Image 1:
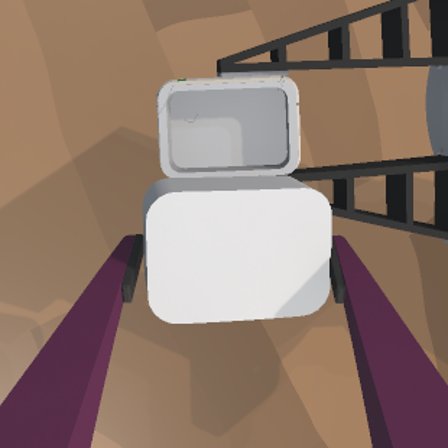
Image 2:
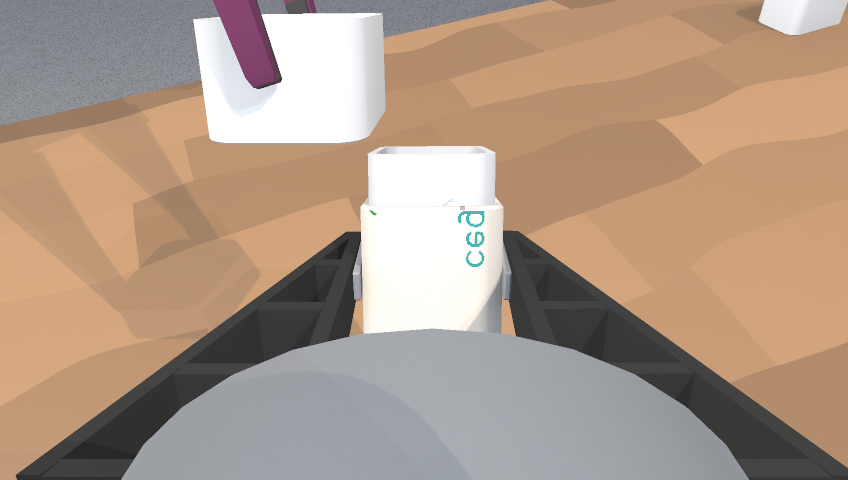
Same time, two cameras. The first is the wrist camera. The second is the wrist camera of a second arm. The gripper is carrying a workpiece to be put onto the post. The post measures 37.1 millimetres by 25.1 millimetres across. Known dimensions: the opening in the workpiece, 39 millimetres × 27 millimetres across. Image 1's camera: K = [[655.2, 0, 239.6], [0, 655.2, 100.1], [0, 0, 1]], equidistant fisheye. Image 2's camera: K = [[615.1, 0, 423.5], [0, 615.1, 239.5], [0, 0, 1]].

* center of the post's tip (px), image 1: [228, 130]
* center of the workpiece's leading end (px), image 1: [226, 235]
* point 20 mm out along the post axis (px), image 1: [226, 136]
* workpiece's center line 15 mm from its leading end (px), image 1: [235, 249]
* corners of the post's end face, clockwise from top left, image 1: [157, 86], [295, 80], [298, 173], [161, 178]
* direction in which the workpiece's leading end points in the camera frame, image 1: [-0.18, -0.03, 0.98]
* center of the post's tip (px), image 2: [431, 149]
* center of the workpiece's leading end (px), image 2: [307, 122]
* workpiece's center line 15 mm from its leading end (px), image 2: [301, 52]
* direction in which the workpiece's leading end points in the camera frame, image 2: [0.01, 0.93, 0.37]
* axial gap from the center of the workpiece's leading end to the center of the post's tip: 6.0 mm
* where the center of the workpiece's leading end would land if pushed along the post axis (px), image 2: [308, 150]
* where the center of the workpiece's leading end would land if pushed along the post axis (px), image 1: [226, 230]
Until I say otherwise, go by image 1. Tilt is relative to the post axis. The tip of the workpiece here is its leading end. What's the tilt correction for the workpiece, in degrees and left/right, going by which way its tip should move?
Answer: 10° right
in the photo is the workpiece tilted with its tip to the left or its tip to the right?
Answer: left
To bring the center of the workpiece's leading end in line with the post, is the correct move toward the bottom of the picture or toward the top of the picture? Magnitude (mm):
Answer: 27.4 mm up
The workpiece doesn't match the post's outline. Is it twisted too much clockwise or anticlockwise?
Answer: clockwise
